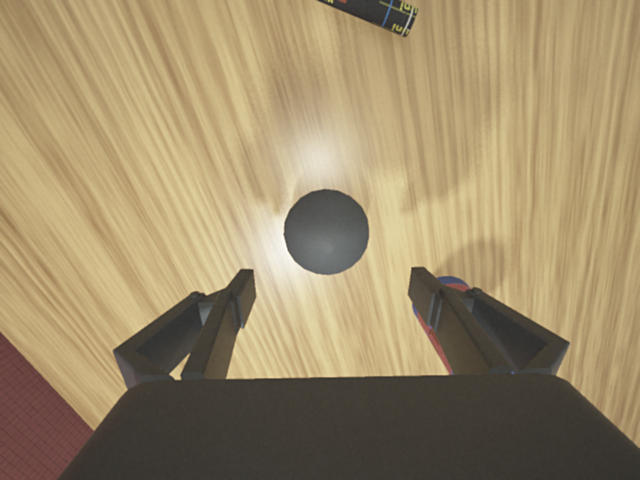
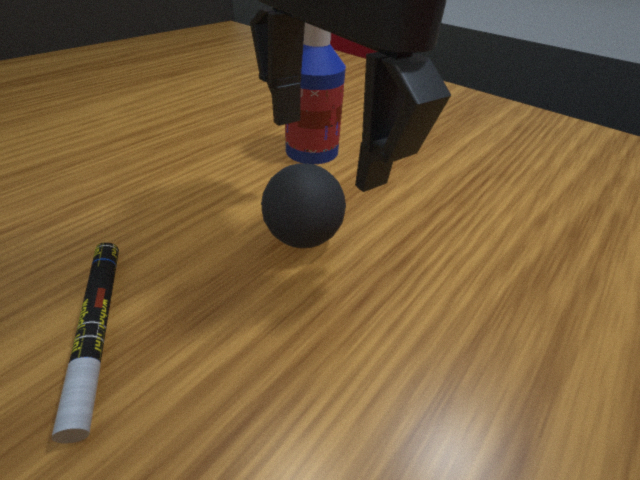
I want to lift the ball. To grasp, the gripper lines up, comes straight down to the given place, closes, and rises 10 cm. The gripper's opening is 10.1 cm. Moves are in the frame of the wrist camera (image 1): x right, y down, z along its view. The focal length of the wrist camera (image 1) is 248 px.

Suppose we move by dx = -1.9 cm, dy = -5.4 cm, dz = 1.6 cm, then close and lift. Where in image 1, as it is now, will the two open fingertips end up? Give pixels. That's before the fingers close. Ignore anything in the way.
(234, 203) and (374, 202)

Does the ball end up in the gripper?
No.
